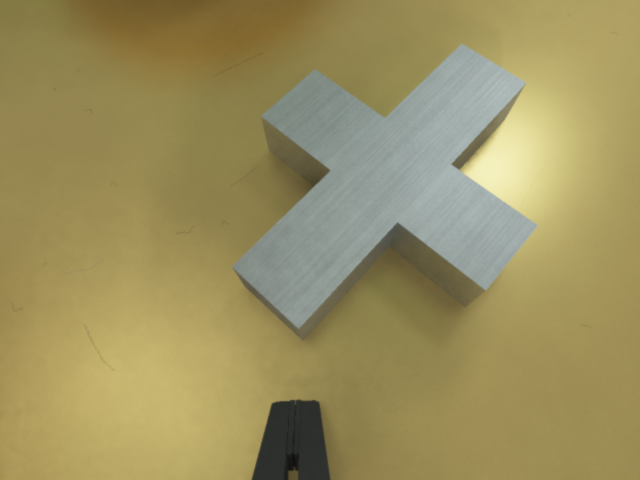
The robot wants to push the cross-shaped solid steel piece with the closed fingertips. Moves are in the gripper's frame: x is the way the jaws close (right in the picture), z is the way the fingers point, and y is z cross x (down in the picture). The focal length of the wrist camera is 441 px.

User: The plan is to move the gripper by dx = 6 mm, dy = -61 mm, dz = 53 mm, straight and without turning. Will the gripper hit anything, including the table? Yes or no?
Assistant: Yes

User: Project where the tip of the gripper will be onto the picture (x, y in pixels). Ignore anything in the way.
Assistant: [310, 149]

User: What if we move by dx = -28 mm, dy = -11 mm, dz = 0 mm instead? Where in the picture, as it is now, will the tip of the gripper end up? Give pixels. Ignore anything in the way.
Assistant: [194, 383]

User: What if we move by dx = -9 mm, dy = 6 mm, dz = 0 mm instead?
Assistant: [265, 423]
